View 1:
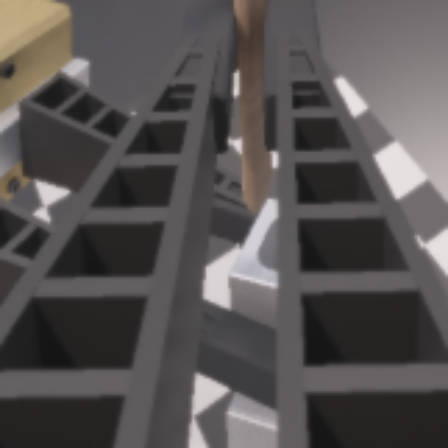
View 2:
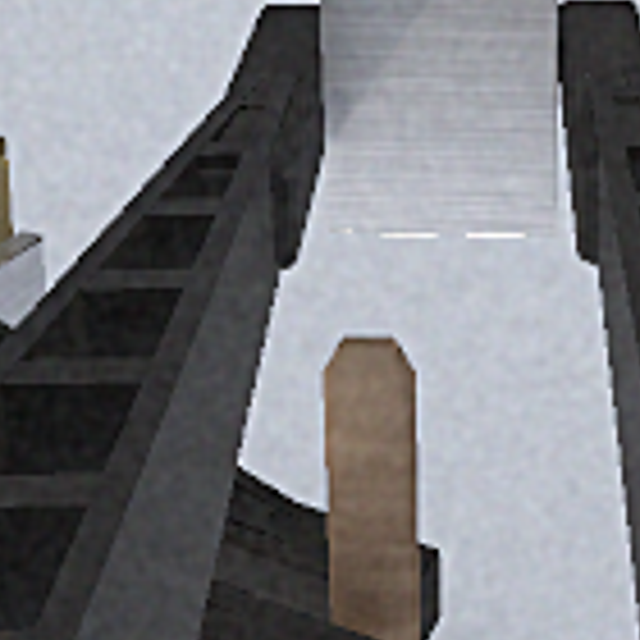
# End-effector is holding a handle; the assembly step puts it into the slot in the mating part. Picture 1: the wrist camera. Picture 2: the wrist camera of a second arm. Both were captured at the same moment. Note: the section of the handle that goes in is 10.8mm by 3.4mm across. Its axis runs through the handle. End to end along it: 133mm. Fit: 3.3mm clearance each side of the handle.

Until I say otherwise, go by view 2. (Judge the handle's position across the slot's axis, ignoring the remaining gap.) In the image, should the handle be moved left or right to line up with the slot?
Right
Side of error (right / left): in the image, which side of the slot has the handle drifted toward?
Left
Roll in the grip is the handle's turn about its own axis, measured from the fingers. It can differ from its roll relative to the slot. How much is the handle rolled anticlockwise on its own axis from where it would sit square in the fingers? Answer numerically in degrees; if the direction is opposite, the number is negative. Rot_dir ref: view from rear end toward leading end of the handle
-20
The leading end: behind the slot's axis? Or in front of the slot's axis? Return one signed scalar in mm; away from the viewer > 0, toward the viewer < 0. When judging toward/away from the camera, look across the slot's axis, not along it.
-0.7
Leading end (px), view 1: [258, 202]
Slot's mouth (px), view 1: [285, 241]
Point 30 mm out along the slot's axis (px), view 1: [281, 121]
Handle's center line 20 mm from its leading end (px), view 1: [255, 116]
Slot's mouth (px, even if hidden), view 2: [449, 198]
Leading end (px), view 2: [368, 340]
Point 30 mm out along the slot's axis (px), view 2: [452, 437]
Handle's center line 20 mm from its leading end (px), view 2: [372, 497]
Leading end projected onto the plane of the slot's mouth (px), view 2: [364, 205]
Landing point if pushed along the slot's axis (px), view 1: [261, 270]
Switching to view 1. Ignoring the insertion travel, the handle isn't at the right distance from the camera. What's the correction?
Move it farther from the camera.
